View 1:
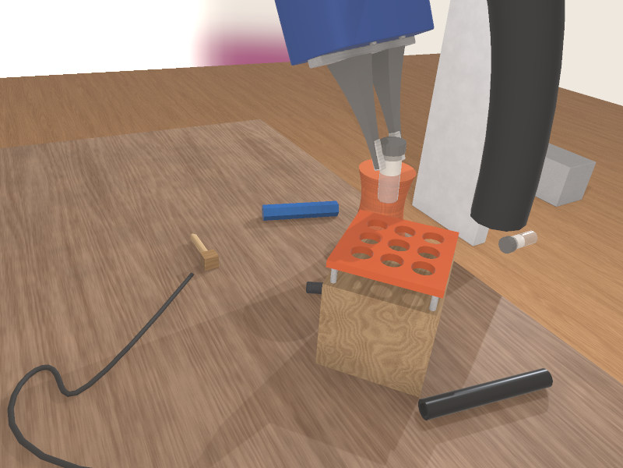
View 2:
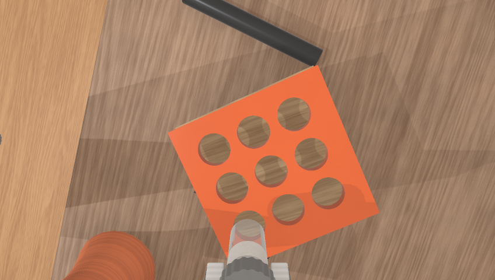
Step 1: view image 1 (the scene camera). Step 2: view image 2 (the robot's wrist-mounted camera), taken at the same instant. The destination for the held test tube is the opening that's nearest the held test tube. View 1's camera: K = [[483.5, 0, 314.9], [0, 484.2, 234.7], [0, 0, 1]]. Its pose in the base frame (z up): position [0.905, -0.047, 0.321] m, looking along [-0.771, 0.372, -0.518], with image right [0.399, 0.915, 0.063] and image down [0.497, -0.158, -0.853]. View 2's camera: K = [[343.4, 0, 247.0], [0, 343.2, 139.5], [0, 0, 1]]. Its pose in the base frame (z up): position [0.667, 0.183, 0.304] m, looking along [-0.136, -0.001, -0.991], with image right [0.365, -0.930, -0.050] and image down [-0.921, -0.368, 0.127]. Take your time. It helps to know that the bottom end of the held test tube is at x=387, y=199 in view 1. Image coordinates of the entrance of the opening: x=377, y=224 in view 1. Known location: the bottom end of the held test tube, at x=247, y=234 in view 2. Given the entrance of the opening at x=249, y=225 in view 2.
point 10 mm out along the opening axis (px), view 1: x=378, y=214
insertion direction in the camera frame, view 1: [-0.06, 0.85, 0.52]
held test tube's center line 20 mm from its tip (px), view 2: x=247, y=253
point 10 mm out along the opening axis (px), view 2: x=248, y=232
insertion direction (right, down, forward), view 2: [0.05, -0.13, 0.99]
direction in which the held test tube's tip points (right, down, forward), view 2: [0.00, -0.16, 0.99]
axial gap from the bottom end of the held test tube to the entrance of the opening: 28.1 mm
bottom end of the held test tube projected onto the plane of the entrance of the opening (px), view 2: x=249, y=215
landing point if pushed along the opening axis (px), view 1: x=383, y=227

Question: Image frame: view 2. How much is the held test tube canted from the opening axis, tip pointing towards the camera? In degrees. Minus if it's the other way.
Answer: +1

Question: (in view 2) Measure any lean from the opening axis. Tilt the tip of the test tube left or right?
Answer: Right

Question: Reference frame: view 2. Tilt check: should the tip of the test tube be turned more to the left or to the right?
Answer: right

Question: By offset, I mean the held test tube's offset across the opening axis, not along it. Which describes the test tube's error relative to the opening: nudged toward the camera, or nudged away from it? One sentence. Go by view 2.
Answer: It's nudged toward the camera.

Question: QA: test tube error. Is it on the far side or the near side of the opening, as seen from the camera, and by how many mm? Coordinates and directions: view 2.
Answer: Near side, 6.5 mm
